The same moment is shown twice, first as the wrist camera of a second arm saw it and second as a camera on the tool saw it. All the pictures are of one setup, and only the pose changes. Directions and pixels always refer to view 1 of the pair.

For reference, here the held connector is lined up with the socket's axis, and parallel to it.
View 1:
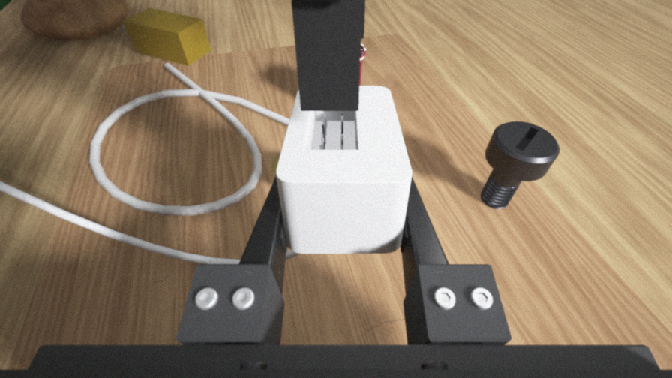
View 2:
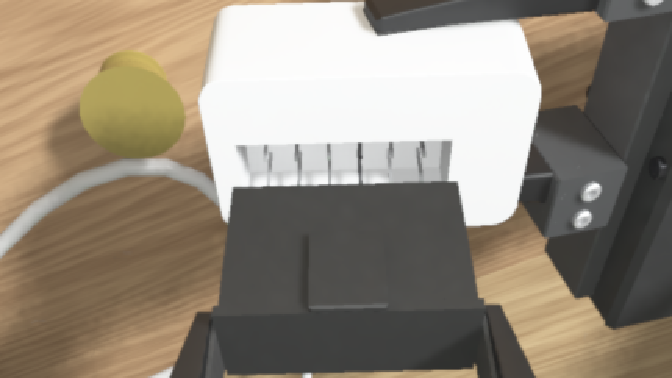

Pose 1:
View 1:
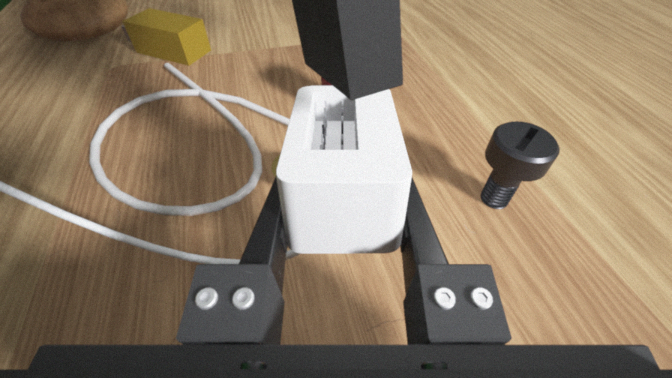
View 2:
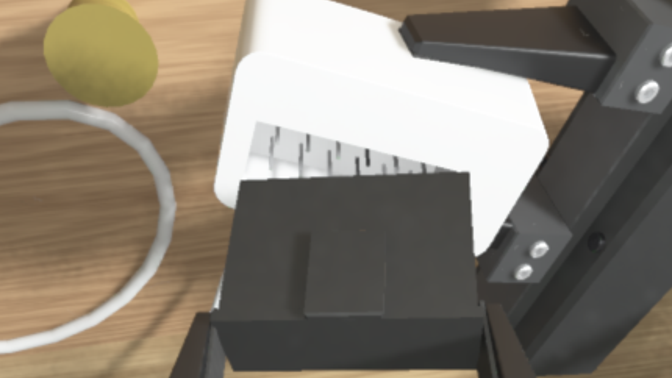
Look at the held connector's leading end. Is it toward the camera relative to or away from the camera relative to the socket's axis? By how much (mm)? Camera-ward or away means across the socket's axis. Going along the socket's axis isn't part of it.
Away, 0.3 mm
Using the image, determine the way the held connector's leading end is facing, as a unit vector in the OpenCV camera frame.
[0.15, 0.79, 0.60]

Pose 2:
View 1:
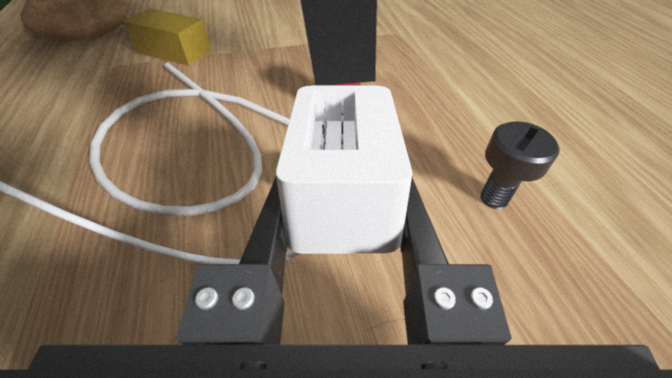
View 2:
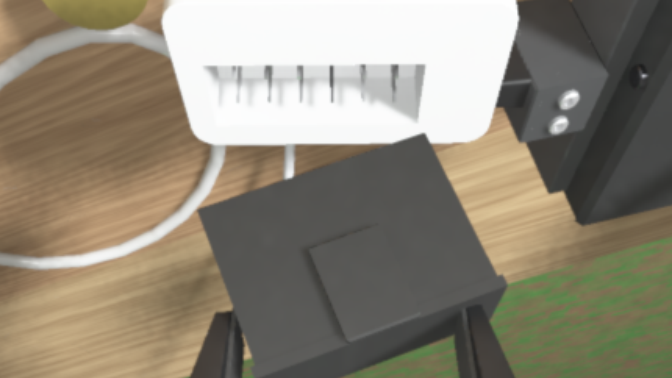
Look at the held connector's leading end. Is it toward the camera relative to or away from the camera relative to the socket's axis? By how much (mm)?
Away, 0.1 mm
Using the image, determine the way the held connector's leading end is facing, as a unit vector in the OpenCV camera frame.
[0.07, 0.51, 0.86]

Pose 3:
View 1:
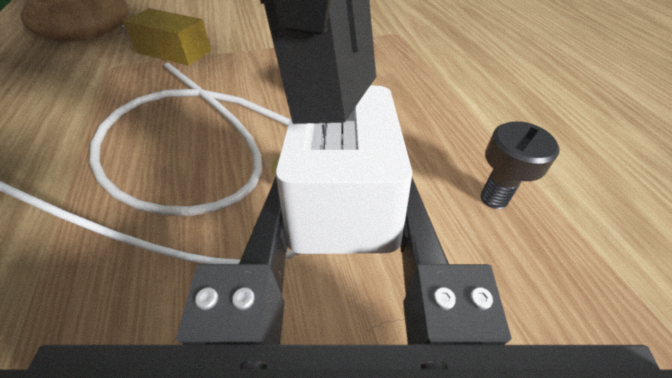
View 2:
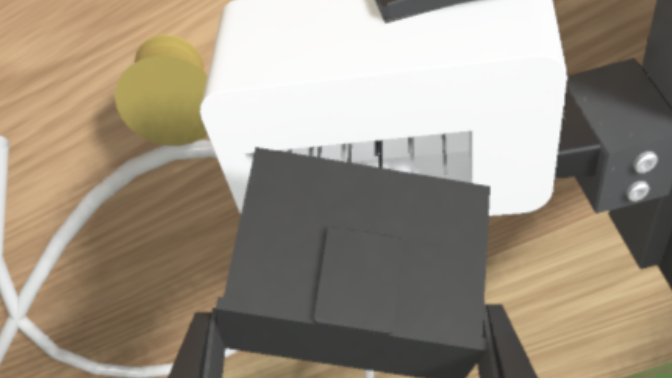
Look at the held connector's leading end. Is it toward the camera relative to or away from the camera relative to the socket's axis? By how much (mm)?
Toward, 1.7 mm
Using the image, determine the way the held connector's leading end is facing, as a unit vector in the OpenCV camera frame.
[0.14, 0.84, 0.53]
